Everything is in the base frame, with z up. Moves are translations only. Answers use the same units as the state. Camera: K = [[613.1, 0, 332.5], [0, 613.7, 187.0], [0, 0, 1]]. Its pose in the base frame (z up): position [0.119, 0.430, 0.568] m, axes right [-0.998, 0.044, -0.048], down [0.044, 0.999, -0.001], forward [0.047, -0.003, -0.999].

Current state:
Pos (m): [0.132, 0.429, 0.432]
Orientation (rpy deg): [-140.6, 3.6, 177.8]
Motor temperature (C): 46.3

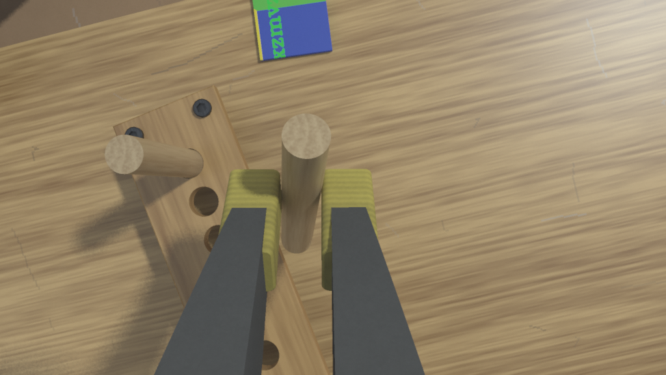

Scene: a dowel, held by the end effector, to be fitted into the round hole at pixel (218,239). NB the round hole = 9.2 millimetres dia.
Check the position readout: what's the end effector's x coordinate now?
0.132 m
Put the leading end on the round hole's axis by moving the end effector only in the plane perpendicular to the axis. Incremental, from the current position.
[0.025, 0.000, 0.000]
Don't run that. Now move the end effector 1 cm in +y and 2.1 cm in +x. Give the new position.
[0.153, 0.439, 0.432]
